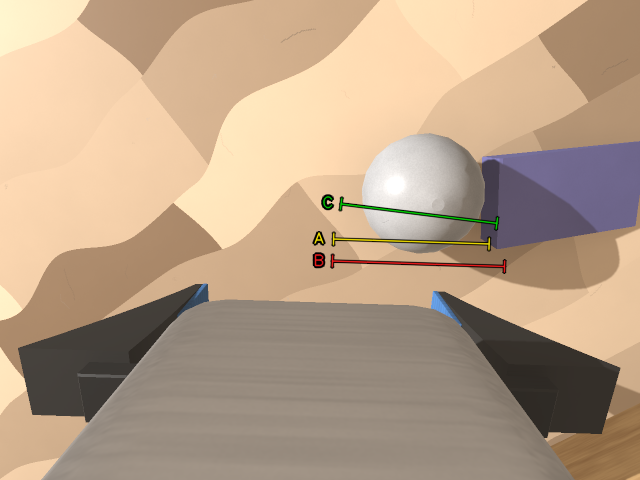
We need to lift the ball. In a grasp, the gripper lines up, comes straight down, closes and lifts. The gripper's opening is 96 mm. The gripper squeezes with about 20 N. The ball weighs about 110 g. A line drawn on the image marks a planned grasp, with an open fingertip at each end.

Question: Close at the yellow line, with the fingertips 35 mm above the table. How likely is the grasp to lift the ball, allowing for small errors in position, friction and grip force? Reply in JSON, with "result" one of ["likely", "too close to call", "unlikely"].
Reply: {"result": "unlikely"}
